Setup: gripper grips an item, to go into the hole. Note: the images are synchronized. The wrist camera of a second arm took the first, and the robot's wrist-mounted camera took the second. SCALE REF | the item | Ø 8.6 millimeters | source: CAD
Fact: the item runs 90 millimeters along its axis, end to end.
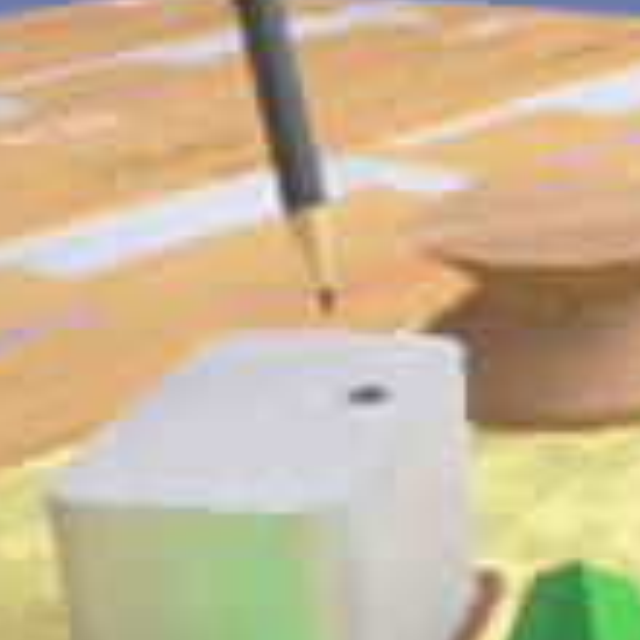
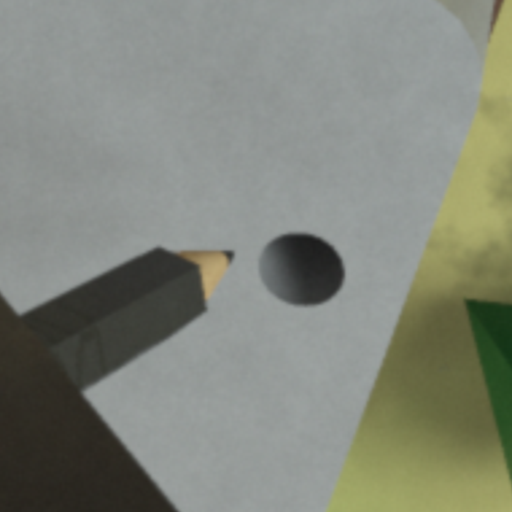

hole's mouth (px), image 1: x=365, y=395
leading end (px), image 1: x=330, y=315
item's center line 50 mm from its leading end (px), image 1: x=261, y=18
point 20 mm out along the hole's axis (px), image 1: x=355, y=283
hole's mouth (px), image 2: x=301, y=269
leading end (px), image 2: x=231, y=254
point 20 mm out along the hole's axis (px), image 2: x=272, y=366
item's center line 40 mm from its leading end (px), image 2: x=69, y=344
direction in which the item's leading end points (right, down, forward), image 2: [0.52, -0.14, 0.84]
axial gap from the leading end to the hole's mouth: 12.2 mm
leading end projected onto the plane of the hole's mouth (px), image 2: x=251, y=200
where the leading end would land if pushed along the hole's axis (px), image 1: x=337, y=382
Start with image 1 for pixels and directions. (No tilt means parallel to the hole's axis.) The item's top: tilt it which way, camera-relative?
Toward the camera.
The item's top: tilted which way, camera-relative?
Away from the camera.
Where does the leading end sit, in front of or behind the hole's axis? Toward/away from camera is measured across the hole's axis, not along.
behind
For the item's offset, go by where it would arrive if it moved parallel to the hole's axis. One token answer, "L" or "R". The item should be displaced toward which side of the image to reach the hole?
R
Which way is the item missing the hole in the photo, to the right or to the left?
It's missing it to the left.
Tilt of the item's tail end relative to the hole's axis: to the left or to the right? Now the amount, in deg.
left, 8 degrees
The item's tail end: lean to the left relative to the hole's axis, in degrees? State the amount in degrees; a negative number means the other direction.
8
